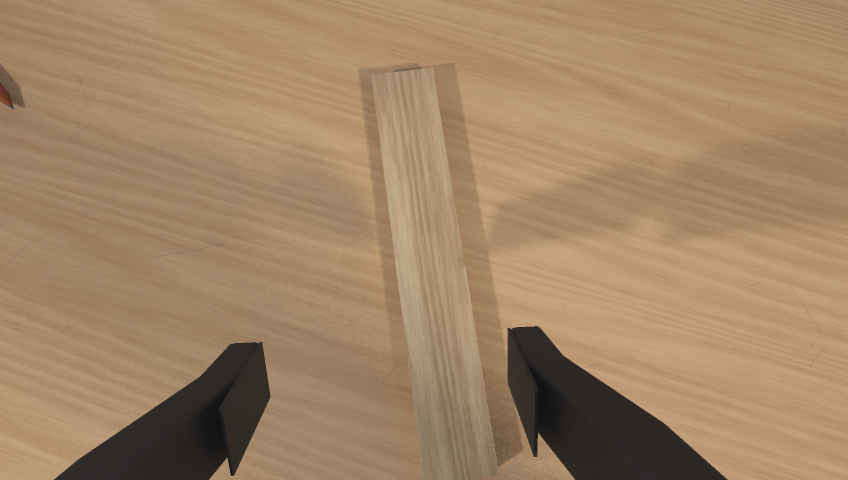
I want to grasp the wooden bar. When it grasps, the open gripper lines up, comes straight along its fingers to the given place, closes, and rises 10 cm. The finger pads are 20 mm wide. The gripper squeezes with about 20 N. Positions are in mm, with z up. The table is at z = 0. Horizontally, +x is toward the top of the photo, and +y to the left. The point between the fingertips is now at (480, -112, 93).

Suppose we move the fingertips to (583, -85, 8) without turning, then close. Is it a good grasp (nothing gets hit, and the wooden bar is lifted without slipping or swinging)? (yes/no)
no
